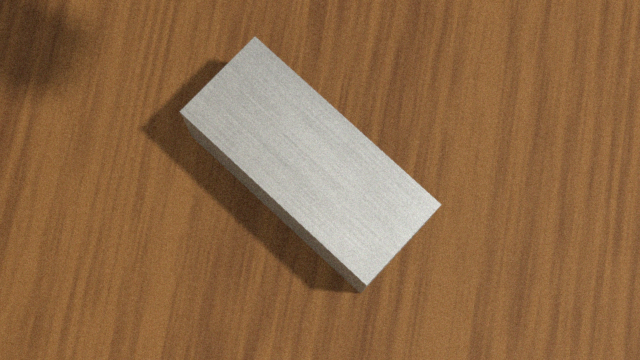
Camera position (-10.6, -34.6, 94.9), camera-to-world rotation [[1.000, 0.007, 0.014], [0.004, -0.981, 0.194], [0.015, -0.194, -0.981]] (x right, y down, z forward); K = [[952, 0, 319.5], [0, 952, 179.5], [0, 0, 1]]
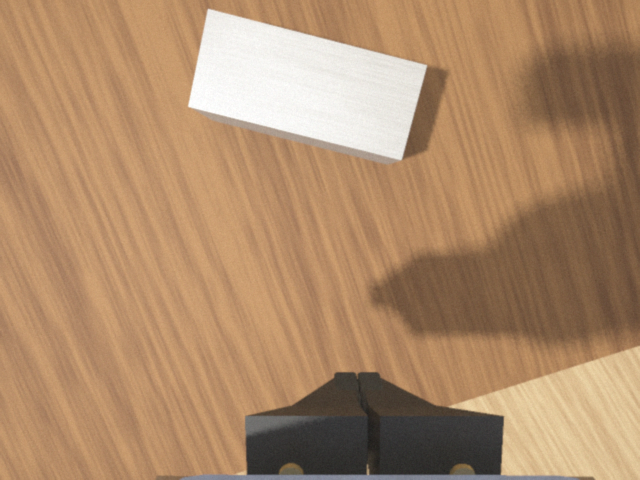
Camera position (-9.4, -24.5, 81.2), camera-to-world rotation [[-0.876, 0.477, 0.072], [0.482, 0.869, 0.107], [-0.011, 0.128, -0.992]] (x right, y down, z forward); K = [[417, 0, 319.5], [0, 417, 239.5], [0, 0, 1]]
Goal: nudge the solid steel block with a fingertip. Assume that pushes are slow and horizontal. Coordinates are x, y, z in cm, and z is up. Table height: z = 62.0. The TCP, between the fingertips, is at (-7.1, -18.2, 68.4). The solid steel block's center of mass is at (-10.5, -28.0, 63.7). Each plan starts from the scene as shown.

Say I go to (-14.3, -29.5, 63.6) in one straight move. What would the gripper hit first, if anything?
The solid steel block

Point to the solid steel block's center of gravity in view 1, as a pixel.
(309, 168)

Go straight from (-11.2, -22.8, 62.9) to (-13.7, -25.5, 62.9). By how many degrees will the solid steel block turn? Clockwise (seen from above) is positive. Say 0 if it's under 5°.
-31

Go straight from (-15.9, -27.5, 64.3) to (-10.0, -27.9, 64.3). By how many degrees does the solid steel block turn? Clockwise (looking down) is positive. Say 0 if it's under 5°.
19

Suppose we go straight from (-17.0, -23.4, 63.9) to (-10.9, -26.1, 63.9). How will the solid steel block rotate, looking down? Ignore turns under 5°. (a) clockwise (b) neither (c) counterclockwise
a

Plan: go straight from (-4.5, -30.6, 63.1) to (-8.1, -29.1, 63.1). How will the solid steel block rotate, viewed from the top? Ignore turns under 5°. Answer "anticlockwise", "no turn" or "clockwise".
no turn

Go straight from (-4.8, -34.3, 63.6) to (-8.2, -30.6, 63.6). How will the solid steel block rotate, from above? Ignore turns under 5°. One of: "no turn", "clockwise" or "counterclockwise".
no turn

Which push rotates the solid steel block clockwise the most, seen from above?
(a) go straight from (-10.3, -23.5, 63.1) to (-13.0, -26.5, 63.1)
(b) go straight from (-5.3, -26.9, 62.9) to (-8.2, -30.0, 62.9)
(b)
